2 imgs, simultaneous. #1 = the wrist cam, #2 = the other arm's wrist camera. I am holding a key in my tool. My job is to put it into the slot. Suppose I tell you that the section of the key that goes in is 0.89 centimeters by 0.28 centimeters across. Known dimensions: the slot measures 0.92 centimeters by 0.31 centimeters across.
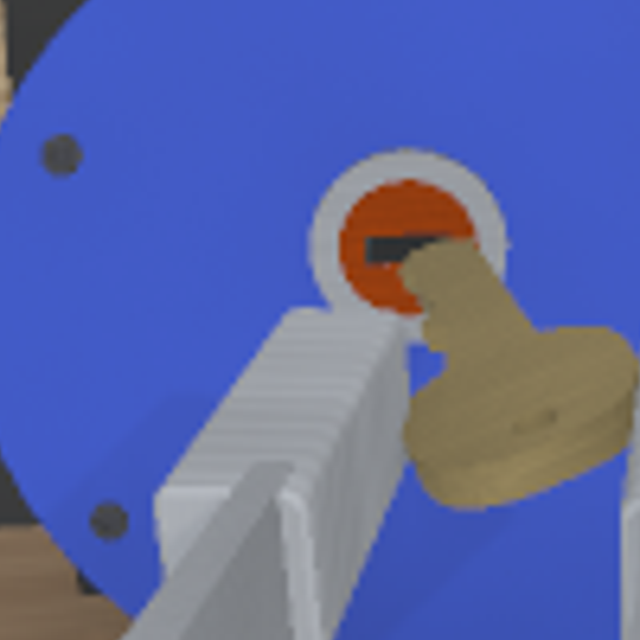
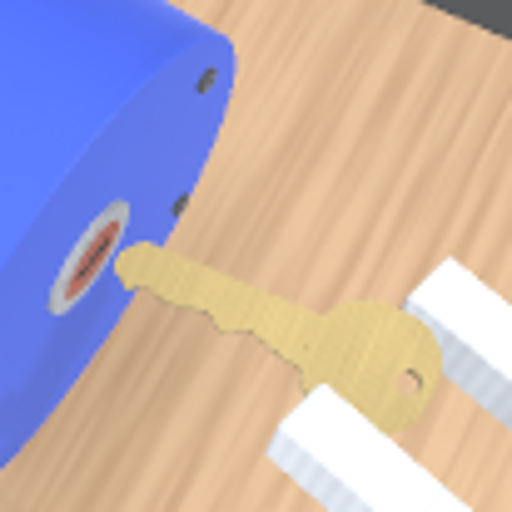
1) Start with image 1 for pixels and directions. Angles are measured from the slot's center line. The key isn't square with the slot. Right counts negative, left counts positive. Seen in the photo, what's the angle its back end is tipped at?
-11°
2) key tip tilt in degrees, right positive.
-11
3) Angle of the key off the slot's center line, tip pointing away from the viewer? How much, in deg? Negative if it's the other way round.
-1
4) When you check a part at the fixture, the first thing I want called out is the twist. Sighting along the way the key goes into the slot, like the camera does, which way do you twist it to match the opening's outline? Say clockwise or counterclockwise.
clockwise
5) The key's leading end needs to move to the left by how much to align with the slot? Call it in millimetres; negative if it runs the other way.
2.4
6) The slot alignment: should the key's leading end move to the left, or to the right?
left
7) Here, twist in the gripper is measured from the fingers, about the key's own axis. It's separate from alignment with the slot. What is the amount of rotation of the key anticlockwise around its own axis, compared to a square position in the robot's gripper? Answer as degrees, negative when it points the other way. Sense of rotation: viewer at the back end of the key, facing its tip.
18
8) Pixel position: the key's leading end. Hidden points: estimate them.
x=430, y=257
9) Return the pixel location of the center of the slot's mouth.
x=408, y=248
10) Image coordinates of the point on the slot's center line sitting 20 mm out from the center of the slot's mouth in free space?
x=403, y=306
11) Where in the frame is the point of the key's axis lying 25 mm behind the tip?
x=479, y=339
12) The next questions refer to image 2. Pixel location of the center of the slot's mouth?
x=92, y=259
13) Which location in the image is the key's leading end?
x=117, y=259
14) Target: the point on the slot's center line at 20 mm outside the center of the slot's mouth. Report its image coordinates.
x=198, y=327
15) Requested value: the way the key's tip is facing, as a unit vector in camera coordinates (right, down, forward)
[-0.91, -0.40, 0.15]
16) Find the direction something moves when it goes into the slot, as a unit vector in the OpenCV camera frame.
[-0.81, -0.53, 0.25]
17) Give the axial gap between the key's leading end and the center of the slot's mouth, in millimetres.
3.1
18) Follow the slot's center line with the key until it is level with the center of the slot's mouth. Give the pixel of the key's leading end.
x=100, y=249
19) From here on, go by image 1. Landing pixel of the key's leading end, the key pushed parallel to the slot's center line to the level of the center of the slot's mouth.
x=430, y=249
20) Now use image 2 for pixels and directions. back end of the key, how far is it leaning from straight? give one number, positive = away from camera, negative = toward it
+6°
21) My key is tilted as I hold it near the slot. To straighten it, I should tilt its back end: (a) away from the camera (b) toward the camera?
b
